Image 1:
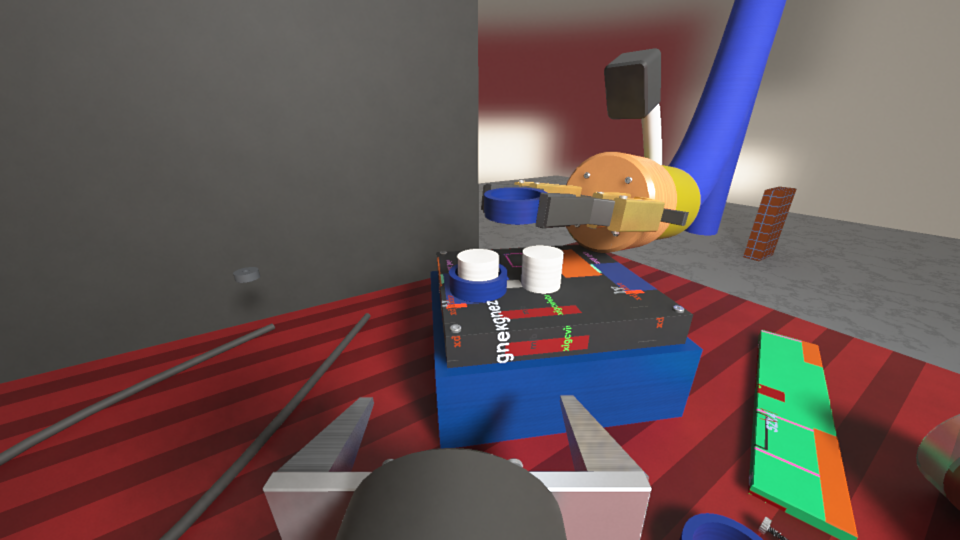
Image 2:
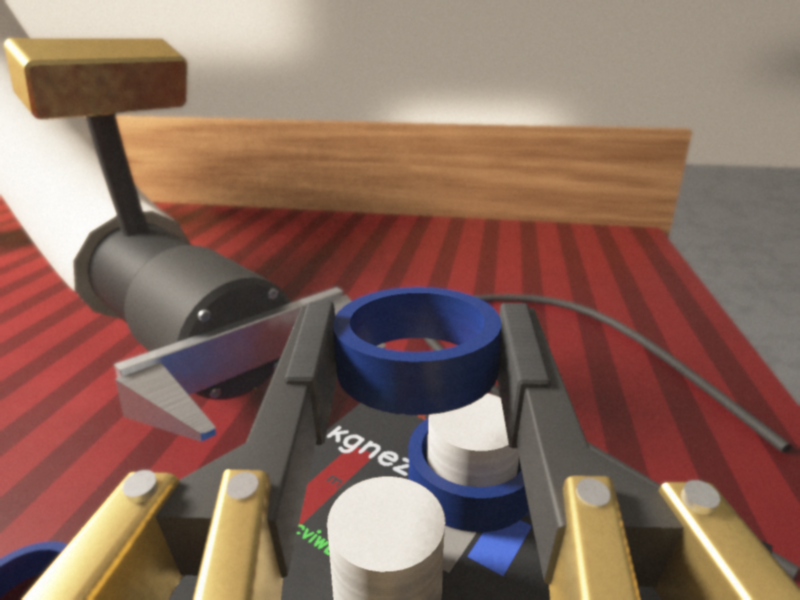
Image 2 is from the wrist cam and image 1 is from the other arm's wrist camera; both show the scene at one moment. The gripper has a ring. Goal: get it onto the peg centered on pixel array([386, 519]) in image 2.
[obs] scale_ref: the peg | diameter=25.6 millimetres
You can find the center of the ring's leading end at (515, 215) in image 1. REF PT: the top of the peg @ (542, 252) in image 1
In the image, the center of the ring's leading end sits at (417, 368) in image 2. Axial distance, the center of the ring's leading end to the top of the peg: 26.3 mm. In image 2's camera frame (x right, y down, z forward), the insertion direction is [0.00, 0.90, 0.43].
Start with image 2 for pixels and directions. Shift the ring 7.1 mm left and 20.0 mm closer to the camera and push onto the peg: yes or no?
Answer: Yes. It's already straight, so go ahead.
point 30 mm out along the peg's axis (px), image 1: (546, 205)
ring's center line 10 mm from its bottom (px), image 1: (516, 198)
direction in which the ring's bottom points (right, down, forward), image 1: [0.01, 0.90, 0.43]
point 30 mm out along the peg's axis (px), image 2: (383, 408)
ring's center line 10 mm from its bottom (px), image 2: (416, 329)
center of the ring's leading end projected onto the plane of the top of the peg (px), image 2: (416, 456)
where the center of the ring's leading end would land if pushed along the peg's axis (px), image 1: (514, 256)
